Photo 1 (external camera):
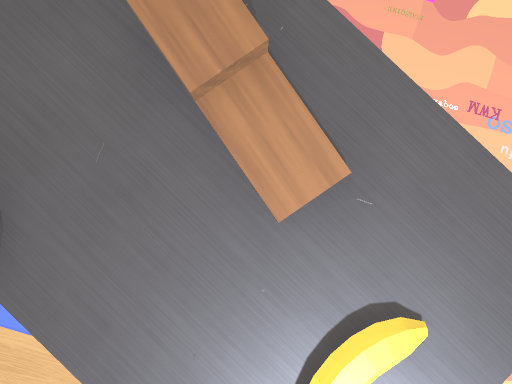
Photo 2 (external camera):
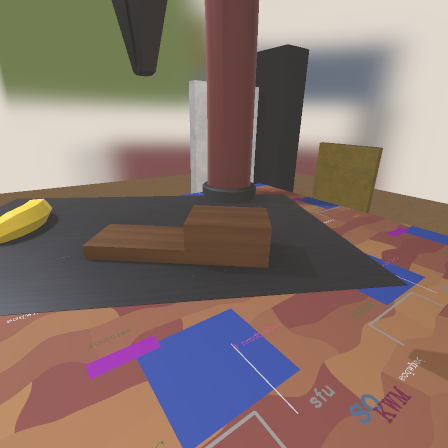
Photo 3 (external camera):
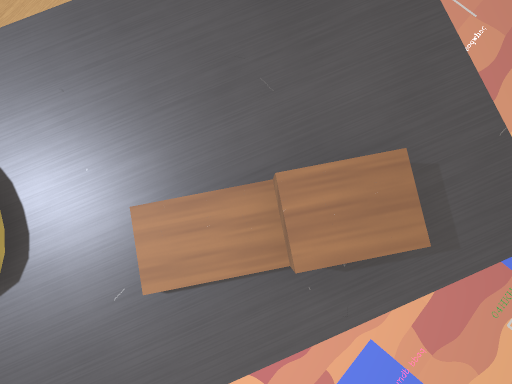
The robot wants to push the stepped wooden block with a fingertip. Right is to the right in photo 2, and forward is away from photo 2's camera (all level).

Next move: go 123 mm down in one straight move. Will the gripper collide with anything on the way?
No.
